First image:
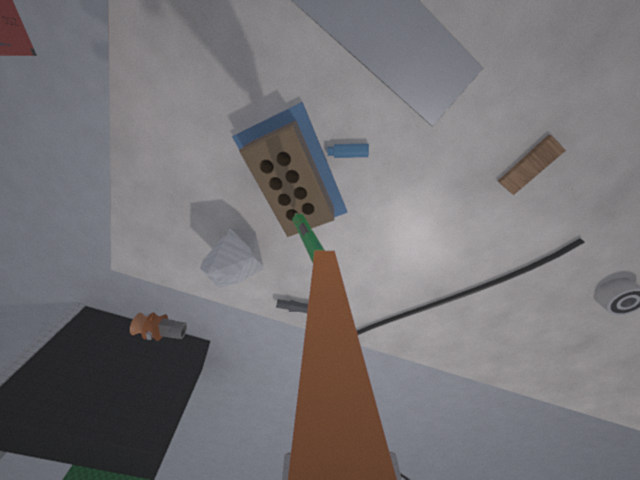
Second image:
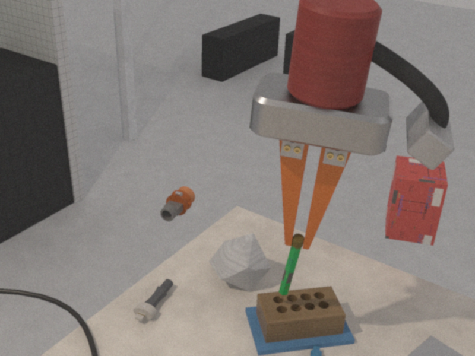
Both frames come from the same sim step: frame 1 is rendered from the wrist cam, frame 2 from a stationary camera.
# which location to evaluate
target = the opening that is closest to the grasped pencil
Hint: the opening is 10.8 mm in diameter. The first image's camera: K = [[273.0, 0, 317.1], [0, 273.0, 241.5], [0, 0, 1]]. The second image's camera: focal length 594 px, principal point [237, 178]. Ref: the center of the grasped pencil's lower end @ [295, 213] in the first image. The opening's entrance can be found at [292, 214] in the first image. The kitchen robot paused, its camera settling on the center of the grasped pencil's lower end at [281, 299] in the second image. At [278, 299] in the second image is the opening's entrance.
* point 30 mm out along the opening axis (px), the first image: [286, 233]
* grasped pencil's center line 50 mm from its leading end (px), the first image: [308, 237]
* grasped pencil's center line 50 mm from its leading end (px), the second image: [289, 270]
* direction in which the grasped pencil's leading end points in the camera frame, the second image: [-0.10, 0.68, 0.73]
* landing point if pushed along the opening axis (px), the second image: [281, 302]
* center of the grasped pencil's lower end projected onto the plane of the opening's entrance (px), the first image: [296, 211]

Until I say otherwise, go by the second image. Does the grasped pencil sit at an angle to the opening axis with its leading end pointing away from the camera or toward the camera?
away

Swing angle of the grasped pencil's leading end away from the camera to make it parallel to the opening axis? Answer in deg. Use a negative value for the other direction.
-17

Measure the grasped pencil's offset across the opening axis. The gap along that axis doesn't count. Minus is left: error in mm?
3 mm

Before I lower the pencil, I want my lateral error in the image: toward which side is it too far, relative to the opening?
The right.

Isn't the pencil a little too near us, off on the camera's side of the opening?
Yes

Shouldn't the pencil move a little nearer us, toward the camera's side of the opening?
No

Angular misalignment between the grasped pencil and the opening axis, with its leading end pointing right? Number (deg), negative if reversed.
-6

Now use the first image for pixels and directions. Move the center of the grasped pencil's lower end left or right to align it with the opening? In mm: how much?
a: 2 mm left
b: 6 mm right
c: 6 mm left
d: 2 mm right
a

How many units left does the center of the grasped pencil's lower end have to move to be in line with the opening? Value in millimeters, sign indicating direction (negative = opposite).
2
